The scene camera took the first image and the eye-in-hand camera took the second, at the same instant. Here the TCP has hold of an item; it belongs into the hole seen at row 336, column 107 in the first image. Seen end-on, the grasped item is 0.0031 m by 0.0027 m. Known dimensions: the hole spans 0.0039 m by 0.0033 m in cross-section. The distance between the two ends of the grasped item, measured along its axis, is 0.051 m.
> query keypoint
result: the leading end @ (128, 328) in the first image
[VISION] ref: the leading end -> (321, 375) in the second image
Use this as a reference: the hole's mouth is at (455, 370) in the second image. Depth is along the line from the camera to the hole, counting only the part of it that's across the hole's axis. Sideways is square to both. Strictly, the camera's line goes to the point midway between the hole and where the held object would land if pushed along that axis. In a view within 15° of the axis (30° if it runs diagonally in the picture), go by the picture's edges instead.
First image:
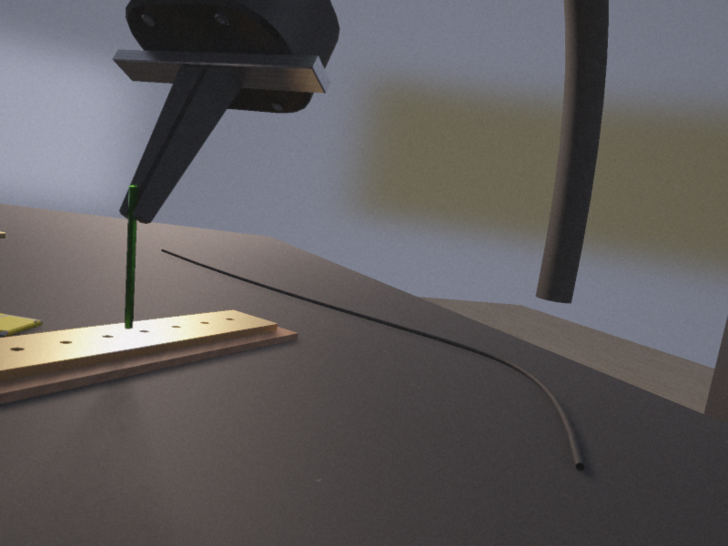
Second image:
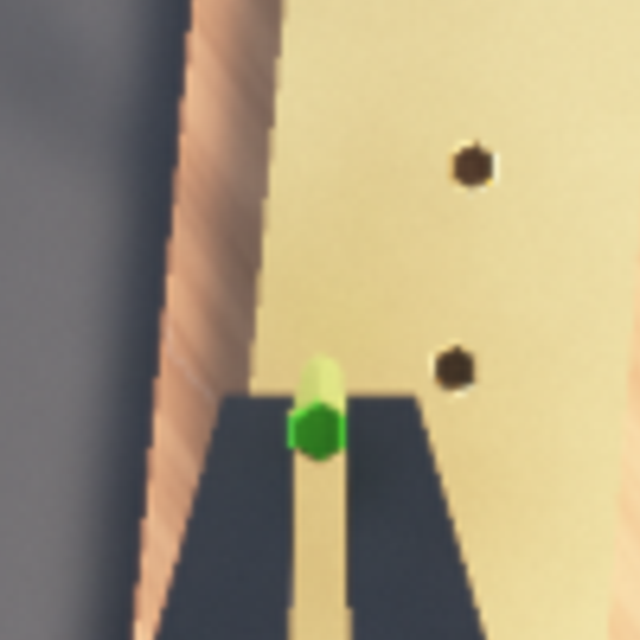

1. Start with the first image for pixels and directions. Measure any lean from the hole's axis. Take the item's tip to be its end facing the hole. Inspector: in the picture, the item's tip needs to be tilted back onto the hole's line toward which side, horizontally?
Left

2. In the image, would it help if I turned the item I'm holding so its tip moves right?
No

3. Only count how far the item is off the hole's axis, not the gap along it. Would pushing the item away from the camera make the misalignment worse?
No

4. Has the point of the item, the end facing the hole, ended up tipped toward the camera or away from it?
Away from it

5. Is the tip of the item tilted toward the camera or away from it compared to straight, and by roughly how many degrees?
Away from the camera, 4°

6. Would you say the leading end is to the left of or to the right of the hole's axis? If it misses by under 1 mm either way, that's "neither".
Right

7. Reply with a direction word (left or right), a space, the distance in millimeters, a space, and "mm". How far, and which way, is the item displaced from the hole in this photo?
right 6.6 mm

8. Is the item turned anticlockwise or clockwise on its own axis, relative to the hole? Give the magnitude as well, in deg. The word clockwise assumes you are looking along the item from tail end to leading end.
Hard to tell from this view: somewhere between 9° clockwise and 29° anticlockwise. I'd look again from closer, or from another side.
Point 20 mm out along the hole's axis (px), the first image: (113, 283)
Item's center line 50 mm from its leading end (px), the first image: (133, 188)
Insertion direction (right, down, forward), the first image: [-0.16, 0.98, 0.12]
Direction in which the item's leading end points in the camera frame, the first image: [-0.12, 0.97, 0.20]
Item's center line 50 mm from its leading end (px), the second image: (319, 430)
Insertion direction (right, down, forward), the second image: [0.00, 0.05, 1.00]
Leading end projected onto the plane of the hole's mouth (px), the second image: (321, 364)
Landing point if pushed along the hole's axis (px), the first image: (127, 343)
